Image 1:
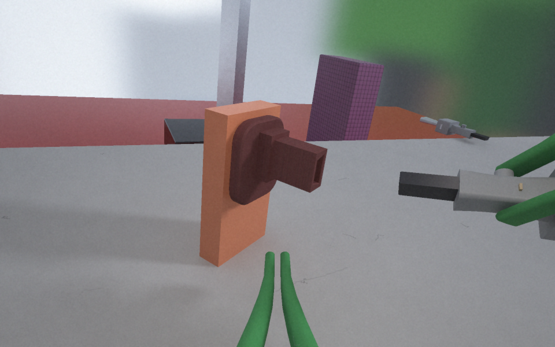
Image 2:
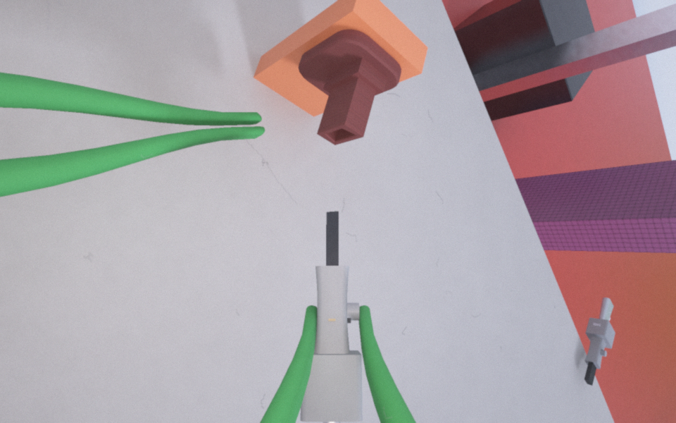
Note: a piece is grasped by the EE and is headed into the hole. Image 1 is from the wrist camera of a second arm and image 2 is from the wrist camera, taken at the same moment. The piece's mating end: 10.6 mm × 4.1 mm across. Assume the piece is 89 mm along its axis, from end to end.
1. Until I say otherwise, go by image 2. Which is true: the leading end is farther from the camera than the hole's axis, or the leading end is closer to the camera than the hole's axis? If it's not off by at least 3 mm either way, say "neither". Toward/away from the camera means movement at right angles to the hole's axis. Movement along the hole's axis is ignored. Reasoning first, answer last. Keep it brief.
Image 2: leading end at (332,215), hole at (339,135)
Image 1: leading end at (399,184), hole at (318,170)
Let g be the gap along the axis, d the offset away from image 2's camera, and s the offset to the right in image 2
s ≈ 5.3 mm
In image 2 it looks 26.2 mm out along the axis: 0.9 g + 0.43 d - 0.01 s = 26.2
In image 1 it looks -4.9 mm across the axis (down is positive): 0.54 d - 0.84 s = -4.9
Solving: g = 29.6 mm, d = -0.8 mm
Answer: neither

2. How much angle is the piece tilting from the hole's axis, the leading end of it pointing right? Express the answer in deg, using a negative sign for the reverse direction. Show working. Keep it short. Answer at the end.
Leading end at (332,215)
50 mm back along its center line: (332,372)
If it were straight, that would be at (290,366)
The difference has a component of 41.7 px right
At about 3.25 px/mm, that's 41.7 / 3.25 = 12.8 mm
Its tail end leans asin(12.8 / 50) = 15° that way, so its leading end points left
Answer: -15

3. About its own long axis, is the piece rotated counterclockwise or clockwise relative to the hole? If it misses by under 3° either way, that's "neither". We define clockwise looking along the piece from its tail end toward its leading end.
Counterclockwise

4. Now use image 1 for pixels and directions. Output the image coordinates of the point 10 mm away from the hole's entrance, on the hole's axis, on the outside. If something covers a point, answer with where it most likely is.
(342,178)

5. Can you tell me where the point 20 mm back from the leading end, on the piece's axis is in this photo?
(462,190)

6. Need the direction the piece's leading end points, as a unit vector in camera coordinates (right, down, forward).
[-0.93, -0.10, 0.36]

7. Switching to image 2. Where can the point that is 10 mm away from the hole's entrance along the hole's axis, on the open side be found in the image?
(332,160)

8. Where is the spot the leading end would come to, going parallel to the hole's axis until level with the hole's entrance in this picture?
(353,138)

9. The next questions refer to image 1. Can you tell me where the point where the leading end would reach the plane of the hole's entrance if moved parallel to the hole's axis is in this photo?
(324,159)

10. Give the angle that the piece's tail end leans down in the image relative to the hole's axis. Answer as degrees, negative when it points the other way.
-13

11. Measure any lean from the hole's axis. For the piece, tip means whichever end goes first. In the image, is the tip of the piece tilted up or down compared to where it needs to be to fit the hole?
down
